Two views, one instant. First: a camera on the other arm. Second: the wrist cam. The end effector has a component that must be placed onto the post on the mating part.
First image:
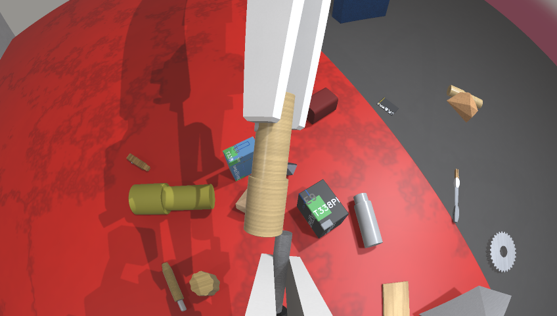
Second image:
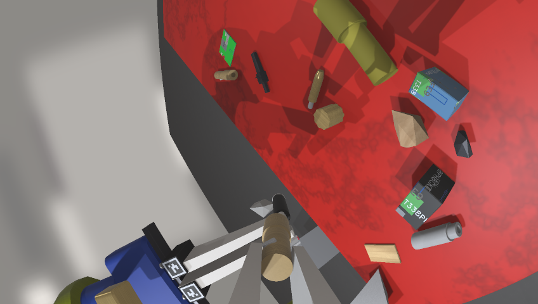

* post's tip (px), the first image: (284, 232)
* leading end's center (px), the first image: (262, 230)
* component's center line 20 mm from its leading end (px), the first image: (267, 187)
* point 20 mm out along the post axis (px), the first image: (289, 190)
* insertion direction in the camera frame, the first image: [-0.11, 0.99, 0.01]
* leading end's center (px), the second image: (276, 224)
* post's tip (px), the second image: (285, 234)
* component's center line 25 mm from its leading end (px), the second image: (276, 238)
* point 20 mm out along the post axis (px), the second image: (287, 245)
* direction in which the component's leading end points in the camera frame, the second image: [0.03, -0.05, 1.00]
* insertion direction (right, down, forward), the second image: [0.00, -0.03, 1.00]
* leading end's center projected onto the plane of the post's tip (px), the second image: (276, 224)
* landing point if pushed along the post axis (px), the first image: (262, 231)

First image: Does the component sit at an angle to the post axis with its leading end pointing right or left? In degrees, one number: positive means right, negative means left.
0

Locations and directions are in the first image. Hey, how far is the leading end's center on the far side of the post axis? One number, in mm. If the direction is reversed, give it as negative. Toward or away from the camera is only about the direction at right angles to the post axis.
-2.1

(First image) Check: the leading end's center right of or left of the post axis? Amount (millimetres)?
left, 9.7 mm

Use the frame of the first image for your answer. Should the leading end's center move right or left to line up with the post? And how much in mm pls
right, 9.7 mm
